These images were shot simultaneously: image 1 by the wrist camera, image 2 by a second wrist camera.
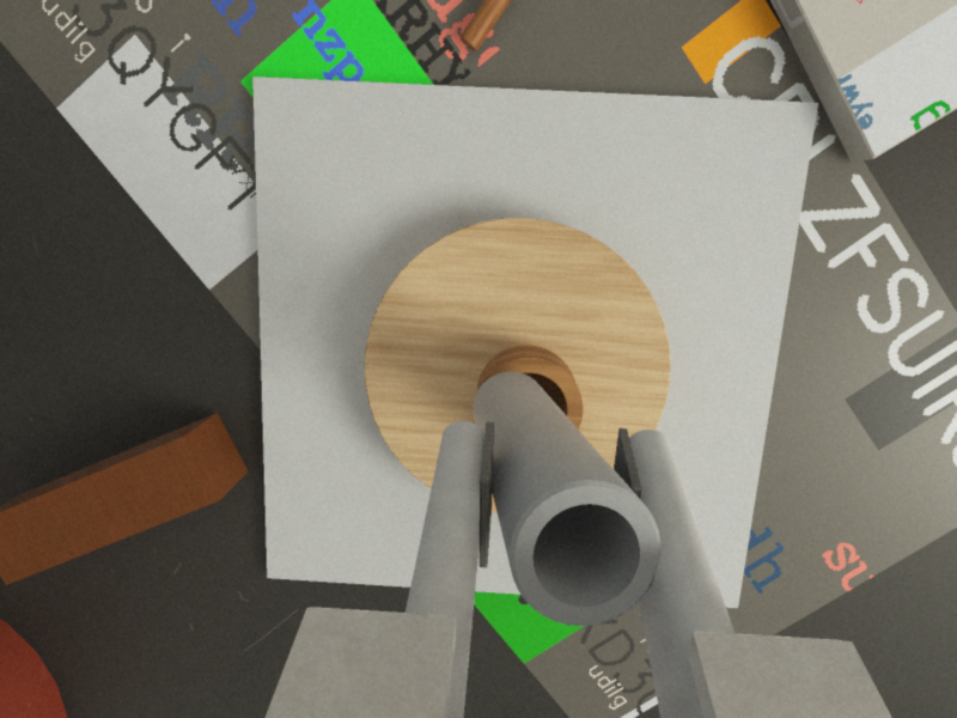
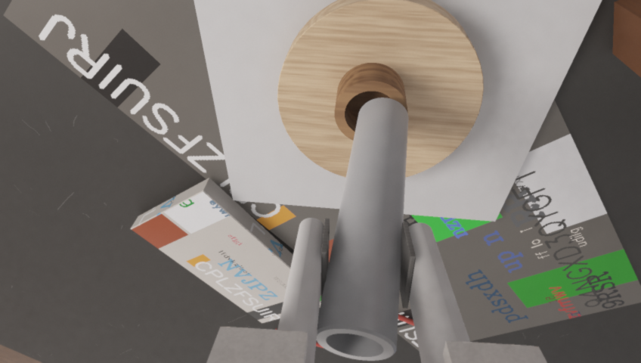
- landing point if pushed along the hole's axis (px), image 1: (510, 406)
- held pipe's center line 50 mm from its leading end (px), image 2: (372, 203)
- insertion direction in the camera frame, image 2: [0.10, -0.66, 0.74]
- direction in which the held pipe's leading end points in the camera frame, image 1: [-0.06, -0.13, 0.99]
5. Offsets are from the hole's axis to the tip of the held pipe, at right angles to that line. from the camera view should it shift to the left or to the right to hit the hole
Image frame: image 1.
to the right
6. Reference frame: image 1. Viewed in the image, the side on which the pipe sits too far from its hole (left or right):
Left
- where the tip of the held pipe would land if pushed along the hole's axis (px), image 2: (382, 116)
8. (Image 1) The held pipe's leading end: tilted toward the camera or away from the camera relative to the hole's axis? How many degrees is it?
away, 5°
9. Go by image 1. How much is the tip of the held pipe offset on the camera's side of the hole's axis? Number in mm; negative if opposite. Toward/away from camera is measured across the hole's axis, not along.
1.6
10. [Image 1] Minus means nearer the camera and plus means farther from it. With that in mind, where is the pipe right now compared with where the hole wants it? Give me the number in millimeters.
-1.6 mm
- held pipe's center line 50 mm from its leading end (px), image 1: (534, 456)
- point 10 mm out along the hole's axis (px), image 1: (530, 421)
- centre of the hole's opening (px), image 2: (370, 114)
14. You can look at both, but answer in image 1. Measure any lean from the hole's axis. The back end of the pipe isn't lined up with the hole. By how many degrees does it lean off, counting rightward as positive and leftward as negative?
+6°
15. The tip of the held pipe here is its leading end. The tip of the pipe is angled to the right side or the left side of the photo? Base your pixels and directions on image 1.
It is angled to the left side.
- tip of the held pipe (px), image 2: (383, 118)
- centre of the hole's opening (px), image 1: (528, 410)
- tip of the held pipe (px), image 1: (510, 408)
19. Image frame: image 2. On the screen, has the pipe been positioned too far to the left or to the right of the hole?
It has been positioned too far to the right.
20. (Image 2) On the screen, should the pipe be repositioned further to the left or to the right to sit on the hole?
It should be repositioned further to the left.
